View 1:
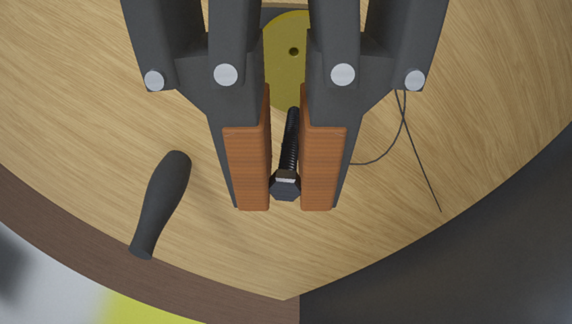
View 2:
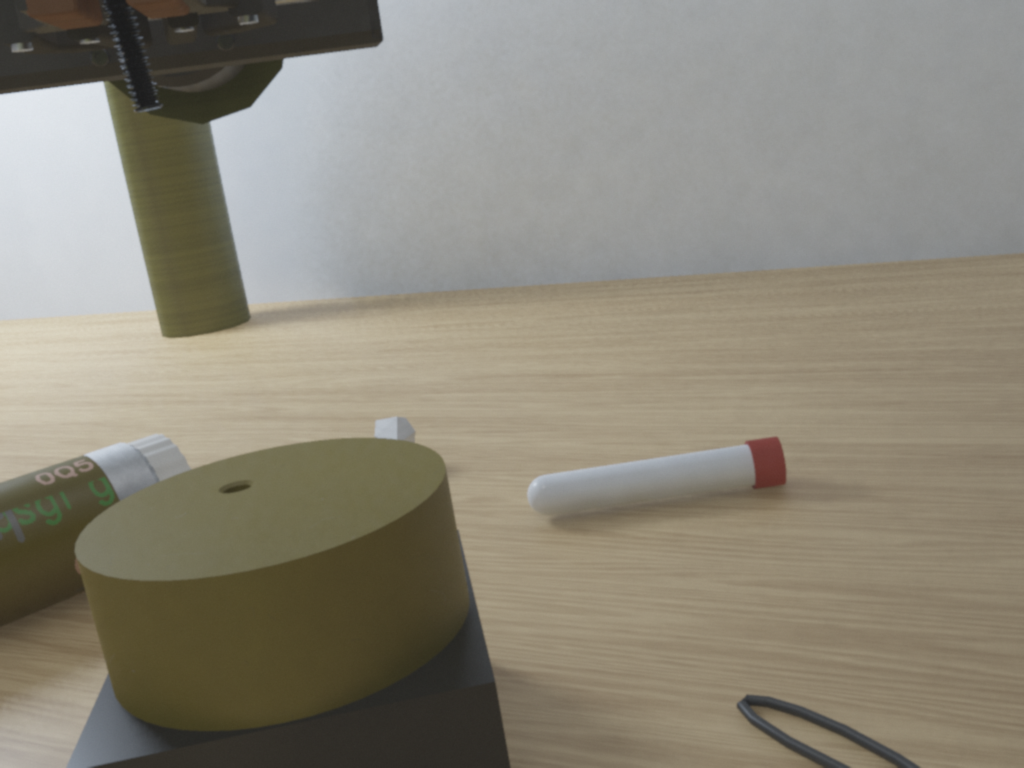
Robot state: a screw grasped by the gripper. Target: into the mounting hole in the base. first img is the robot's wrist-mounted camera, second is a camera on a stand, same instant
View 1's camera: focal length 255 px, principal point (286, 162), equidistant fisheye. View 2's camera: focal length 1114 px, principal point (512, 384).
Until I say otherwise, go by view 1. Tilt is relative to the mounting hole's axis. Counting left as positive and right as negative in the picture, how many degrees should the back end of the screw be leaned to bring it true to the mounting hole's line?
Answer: -4°
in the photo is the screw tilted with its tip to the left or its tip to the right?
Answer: right
